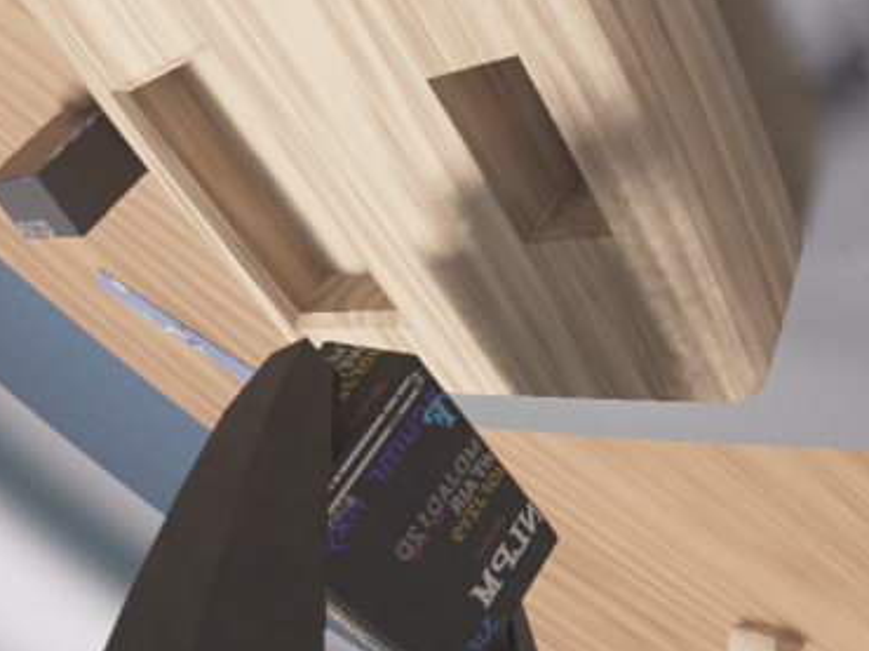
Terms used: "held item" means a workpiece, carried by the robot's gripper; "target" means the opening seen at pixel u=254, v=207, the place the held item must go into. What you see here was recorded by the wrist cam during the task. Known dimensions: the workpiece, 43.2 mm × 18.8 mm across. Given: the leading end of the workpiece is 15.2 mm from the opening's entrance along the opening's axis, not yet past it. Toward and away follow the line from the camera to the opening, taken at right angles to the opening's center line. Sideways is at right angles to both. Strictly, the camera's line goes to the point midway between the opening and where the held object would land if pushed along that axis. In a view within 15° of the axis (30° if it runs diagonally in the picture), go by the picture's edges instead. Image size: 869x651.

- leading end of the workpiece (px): [451, 441]
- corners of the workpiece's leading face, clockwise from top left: [336, 341], [417, 354], [554, 529], [476, 506]
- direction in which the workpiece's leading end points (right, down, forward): [0.52, -0.71, 0.48]
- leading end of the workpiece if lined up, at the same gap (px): [195, 274]
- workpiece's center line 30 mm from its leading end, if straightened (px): [348, 618]
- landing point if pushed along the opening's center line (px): [495, 363]

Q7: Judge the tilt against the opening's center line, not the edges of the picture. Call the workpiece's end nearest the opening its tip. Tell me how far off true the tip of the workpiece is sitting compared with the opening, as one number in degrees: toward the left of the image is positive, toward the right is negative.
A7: -3°

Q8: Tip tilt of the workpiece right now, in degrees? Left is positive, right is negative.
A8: -3°

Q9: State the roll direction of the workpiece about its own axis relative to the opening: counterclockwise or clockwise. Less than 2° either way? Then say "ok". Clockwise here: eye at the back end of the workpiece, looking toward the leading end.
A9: ok

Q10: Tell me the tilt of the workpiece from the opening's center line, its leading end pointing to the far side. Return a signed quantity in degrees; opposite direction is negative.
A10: -6

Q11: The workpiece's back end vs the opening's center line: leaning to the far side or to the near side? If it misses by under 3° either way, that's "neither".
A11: far side
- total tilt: 7°
